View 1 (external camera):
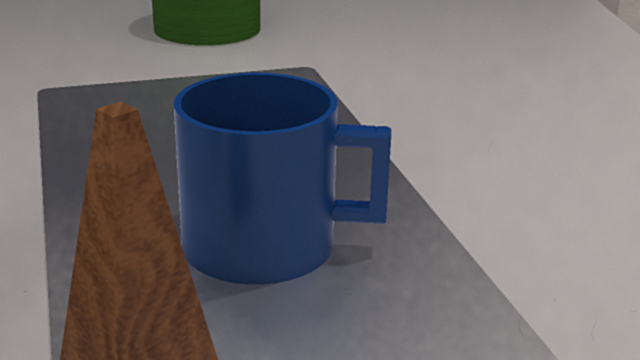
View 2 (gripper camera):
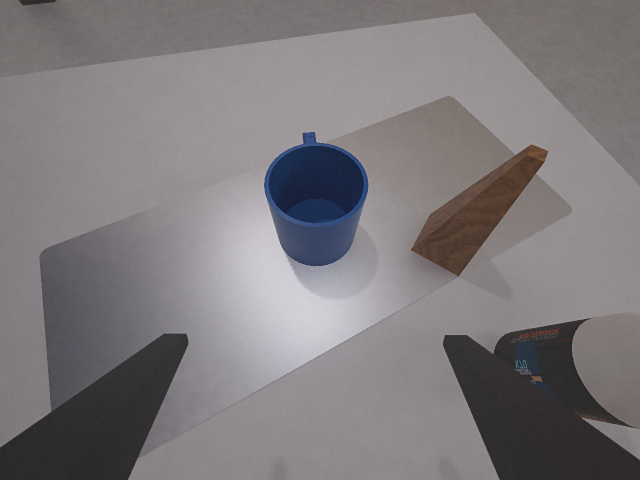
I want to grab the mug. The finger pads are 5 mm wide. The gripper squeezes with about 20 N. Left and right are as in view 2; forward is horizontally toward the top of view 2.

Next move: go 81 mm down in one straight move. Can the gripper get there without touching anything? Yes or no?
Yes
